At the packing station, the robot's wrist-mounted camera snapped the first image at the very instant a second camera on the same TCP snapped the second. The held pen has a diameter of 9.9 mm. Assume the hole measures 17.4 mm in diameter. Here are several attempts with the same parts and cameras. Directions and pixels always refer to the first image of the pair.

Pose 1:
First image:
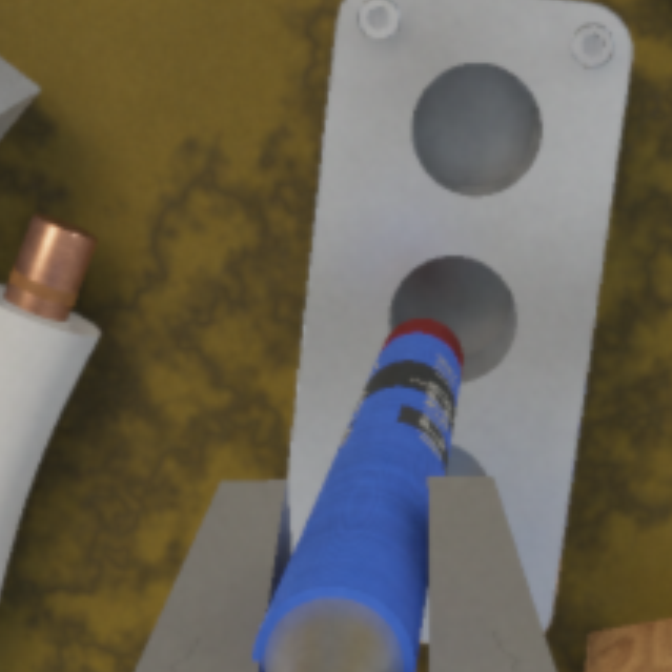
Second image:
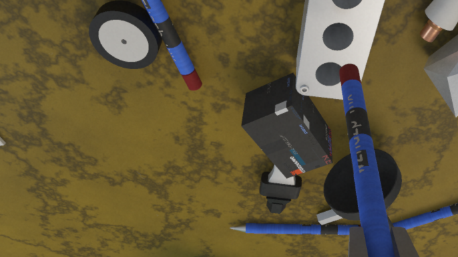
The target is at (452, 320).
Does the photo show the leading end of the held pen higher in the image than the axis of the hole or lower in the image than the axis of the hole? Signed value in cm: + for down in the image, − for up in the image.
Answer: 0.08
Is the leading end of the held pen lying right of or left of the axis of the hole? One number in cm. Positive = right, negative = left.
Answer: -0.40
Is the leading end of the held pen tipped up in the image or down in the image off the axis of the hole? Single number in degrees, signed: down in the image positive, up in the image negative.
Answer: -1
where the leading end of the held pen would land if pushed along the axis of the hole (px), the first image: (423, 325)
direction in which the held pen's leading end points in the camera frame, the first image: [0.04, -0.25, 0.97]

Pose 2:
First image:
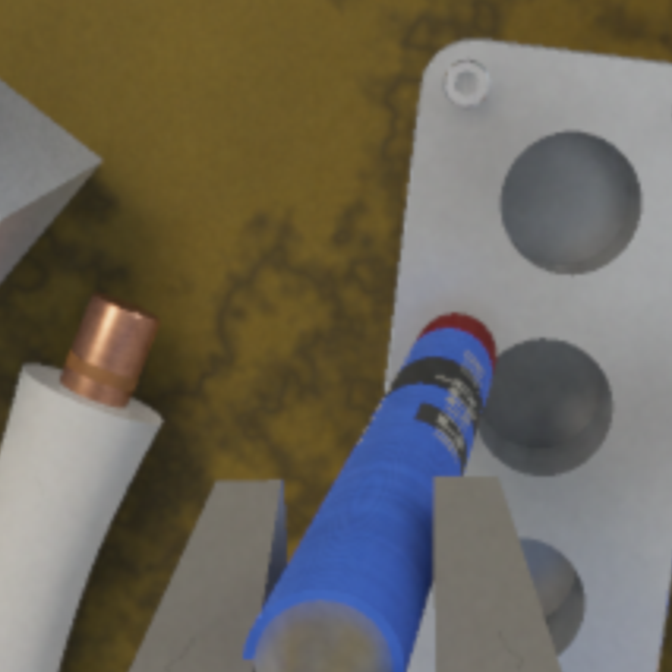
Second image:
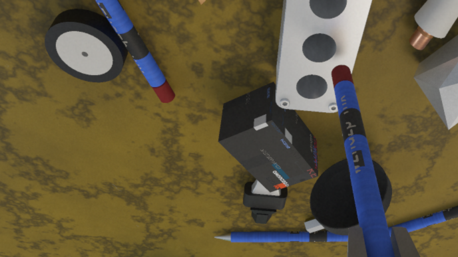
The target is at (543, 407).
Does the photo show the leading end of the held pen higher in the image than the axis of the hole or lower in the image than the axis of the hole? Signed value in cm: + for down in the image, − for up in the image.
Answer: -0.76
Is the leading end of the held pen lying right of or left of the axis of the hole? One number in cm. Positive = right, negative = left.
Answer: -1.08
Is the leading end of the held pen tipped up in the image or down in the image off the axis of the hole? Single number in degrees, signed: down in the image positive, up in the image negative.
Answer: -3
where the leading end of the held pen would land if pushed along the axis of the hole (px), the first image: (457, 346)
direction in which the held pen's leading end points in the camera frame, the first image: [0.07, -0.26, 0.96]

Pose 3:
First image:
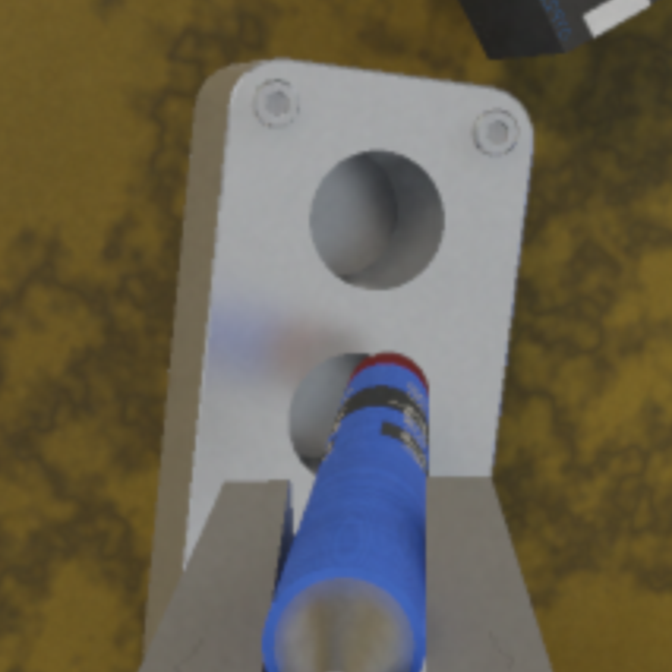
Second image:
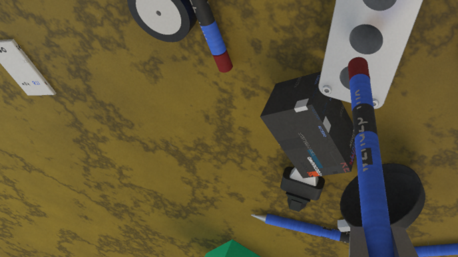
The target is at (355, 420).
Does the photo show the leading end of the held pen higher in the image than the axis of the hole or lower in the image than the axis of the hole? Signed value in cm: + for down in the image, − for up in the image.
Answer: -0.54
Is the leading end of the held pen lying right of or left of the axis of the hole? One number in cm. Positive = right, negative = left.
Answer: 0.12
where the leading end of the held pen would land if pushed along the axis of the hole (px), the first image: (363, 378)
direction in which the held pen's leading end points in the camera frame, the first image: [0.00, -0.21, 0.98]

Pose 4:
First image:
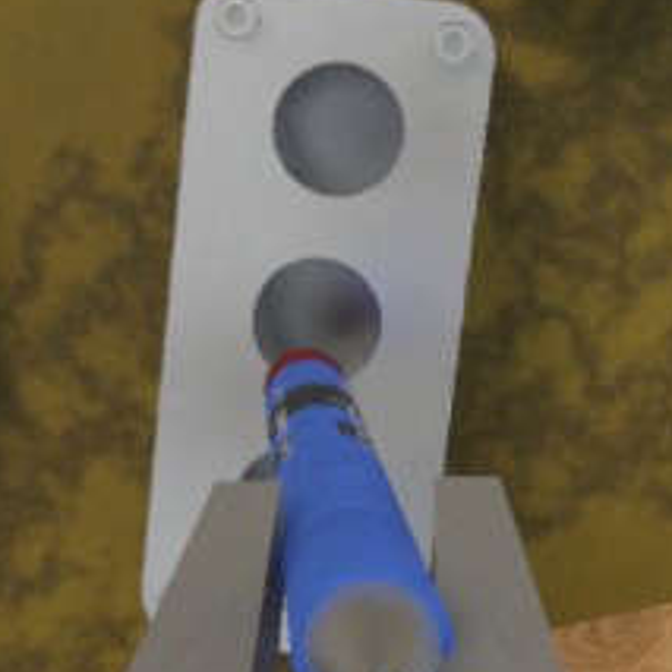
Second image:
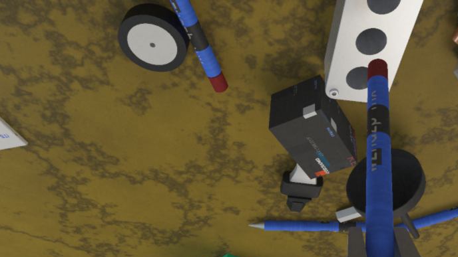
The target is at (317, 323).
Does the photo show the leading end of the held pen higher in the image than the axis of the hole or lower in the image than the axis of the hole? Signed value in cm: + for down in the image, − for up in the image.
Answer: 0.53
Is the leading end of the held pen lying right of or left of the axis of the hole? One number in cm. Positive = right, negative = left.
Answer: 0.01
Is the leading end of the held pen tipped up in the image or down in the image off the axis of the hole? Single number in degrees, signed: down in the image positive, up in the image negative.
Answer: 0
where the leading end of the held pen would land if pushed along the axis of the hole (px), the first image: (318, 363)
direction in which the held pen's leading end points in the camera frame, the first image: [-0.10, -0.22, 0.97]

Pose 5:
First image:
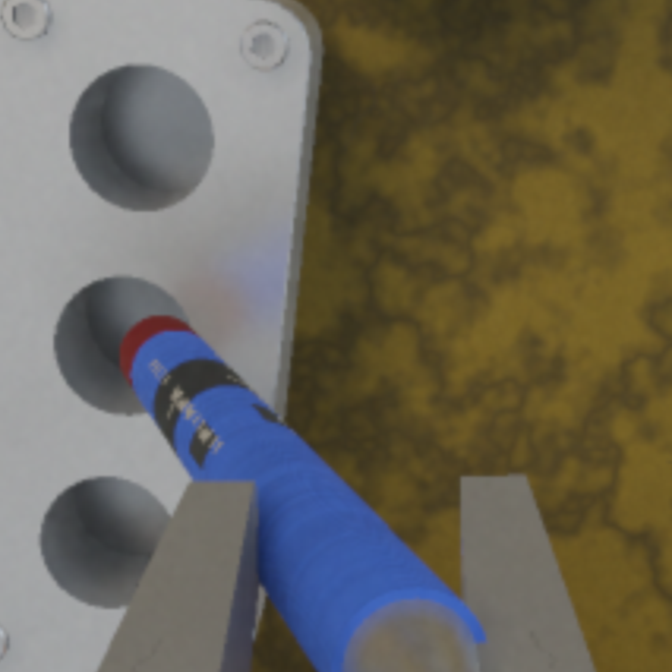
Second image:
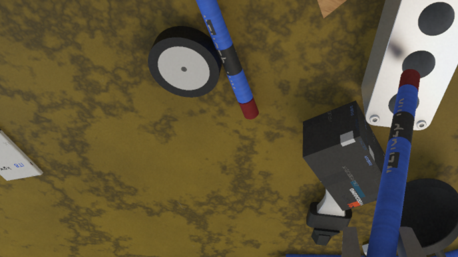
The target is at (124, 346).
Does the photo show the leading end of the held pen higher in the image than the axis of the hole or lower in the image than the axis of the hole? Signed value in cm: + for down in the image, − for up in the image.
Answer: -0.06
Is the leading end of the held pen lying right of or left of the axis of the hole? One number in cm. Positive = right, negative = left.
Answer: 0.56
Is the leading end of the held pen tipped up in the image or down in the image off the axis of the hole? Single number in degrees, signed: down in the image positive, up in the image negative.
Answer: 1
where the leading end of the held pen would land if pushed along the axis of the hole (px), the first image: (170, 342)
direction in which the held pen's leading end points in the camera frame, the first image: [-0.25, -0.25, 0.93]

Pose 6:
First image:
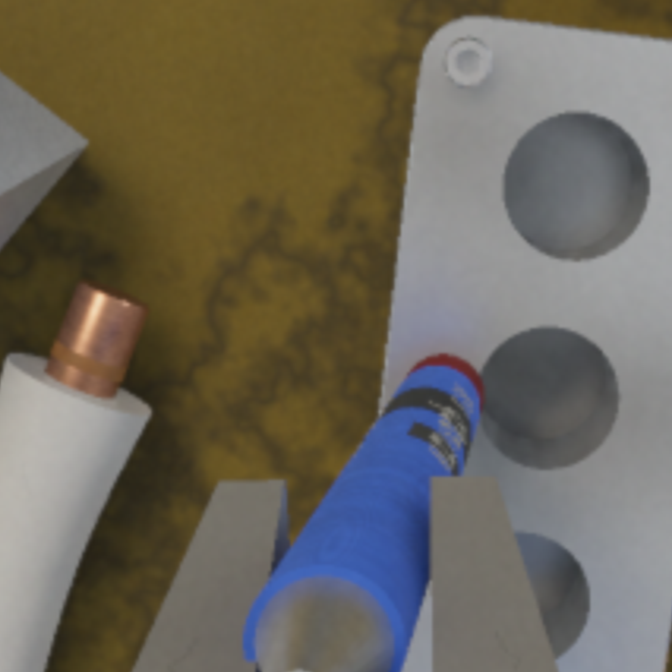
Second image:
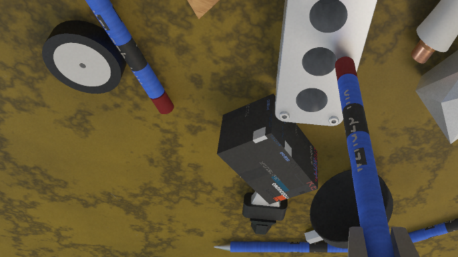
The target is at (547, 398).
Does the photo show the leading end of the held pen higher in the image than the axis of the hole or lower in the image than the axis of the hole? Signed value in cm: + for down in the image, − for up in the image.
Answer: -0.06
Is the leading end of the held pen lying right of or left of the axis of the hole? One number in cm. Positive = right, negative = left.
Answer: -1.25
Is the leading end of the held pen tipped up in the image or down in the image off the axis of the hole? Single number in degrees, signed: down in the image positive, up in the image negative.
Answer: 0
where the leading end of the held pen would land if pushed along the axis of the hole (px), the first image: (443, 393)
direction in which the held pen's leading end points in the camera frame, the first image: [0.06, -0.21, 0.98]
